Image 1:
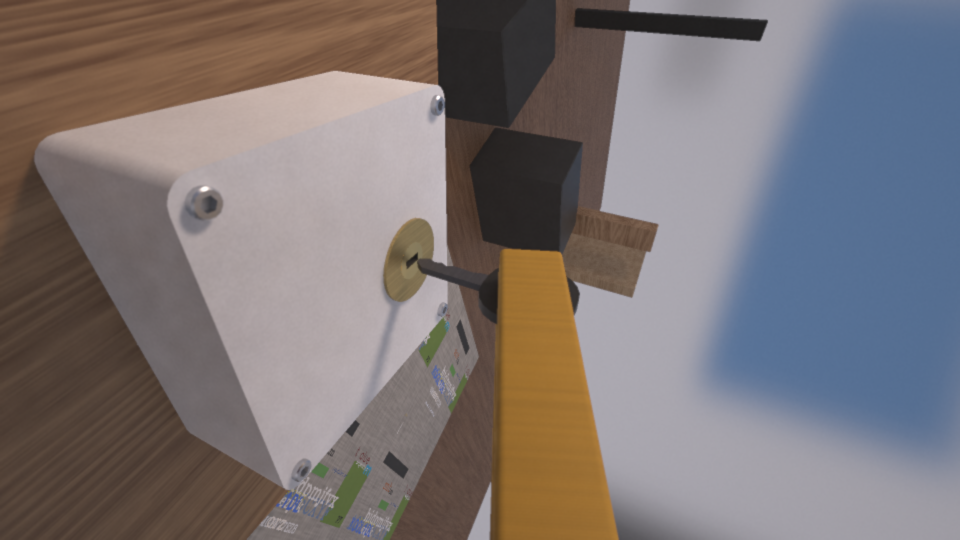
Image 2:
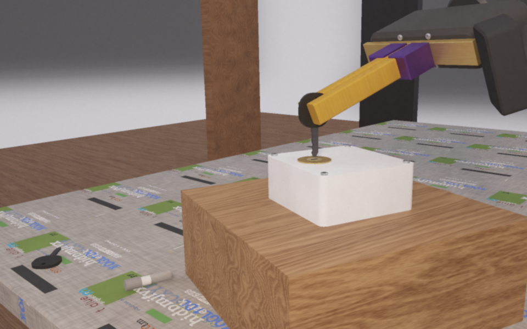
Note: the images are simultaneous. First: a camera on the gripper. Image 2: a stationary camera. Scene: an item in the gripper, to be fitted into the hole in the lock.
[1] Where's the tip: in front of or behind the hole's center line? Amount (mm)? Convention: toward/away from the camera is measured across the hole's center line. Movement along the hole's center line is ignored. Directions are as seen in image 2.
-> 0.0 mm
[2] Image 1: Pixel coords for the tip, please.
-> (418, 262)
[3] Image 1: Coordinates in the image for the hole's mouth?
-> (412, 260)
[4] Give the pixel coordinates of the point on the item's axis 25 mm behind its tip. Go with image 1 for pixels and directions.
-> (490, 284)
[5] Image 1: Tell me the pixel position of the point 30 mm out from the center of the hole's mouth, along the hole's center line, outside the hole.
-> (497, 287)
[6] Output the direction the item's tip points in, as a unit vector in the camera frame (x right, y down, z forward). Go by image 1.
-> [-0.90, -0.27, 0.34]
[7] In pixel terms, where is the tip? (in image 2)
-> (314, 156)
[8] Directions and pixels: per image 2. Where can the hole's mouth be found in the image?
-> (314, 159)
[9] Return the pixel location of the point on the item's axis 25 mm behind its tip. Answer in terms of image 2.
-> (314, 125)
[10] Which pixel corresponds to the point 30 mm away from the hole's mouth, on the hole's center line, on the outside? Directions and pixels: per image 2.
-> (314, 122)
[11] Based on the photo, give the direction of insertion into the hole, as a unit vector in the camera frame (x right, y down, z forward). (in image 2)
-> [0.02, 0.97, 0.22]
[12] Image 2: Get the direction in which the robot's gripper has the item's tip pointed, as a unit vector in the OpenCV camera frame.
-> [0.02, 0.97, 0.22]
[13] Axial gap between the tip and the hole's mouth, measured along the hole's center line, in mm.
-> 2.5 mm
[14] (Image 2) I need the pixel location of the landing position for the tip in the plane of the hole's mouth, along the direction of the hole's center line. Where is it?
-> (314, 159)
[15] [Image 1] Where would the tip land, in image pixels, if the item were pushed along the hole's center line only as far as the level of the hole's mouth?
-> (412, 260)
